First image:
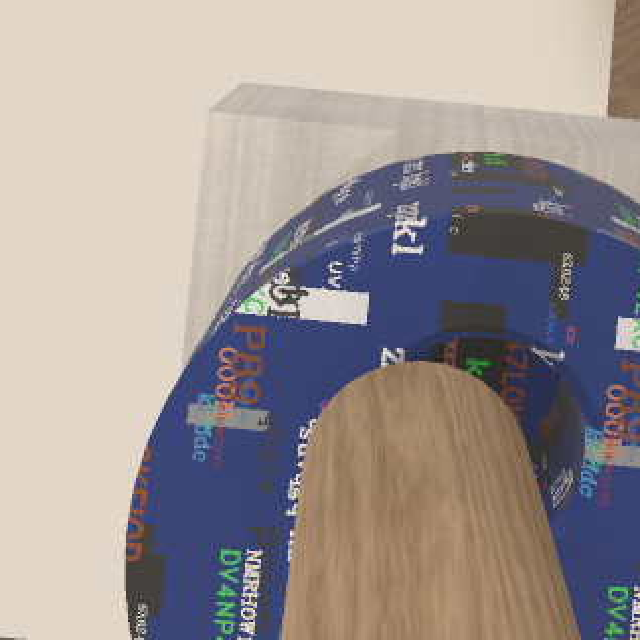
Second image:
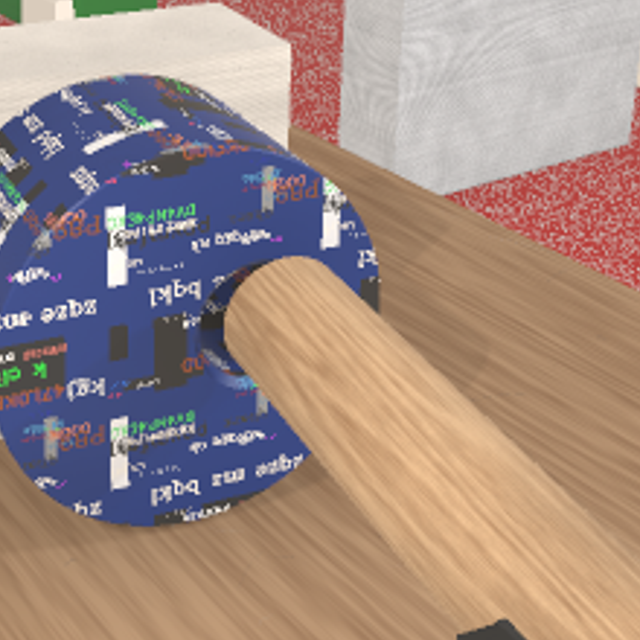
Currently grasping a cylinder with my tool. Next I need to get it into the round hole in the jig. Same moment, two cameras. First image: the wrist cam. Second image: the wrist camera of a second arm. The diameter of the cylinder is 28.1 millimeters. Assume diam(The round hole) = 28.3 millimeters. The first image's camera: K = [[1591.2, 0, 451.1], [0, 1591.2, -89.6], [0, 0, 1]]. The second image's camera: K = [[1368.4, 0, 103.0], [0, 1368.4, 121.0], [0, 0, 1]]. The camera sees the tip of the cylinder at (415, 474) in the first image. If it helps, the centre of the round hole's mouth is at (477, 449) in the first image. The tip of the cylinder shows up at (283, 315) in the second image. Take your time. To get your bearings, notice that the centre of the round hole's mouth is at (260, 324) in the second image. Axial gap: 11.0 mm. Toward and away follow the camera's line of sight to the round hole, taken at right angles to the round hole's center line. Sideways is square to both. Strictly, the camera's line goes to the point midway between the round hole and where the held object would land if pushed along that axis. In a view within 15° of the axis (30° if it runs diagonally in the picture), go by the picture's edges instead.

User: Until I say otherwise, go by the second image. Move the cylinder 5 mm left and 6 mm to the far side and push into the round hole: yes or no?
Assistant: No. Tilt the cylinder's back end 2 deg to the near side, pivoting on its leading end. Then make that move, and slide it straight in.
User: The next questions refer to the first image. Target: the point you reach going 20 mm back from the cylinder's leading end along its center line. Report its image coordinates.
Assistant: (420, 538)
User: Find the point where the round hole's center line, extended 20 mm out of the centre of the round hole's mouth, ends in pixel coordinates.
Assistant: (481, 506)
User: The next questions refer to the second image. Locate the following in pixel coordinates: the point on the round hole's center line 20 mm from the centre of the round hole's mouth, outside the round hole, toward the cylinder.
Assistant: (302, 367)
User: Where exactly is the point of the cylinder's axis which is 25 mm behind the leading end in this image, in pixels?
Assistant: (340, 376)
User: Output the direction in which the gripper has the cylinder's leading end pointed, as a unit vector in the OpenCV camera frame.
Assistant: [-0.34, -0.36, 0.87]
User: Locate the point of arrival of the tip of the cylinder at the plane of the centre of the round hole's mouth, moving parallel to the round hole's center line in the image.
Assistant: (260, 293)
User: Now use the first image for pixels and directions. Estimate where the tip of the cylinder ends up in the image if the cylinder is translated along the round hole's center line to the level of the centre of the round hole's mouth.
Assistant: (417, 444)
